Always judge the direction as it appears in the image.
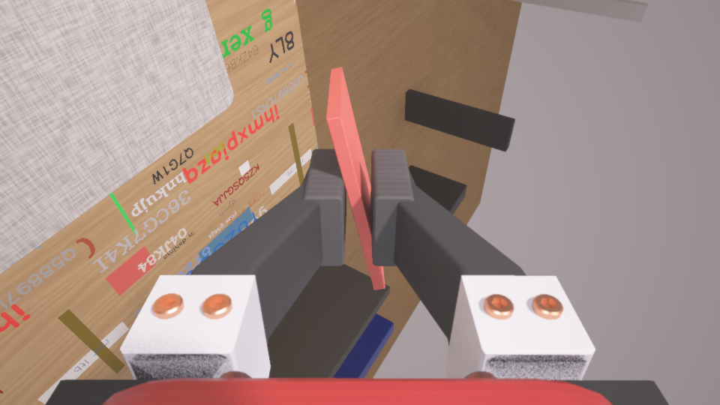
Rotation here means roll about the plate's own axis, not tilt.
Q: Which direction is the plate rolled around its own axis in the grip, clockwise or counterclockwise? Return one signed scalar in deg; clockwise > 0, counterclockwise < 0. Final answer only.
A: -13

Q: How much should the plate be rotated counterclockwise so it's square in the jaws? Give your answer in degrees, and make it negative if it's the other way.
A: -13
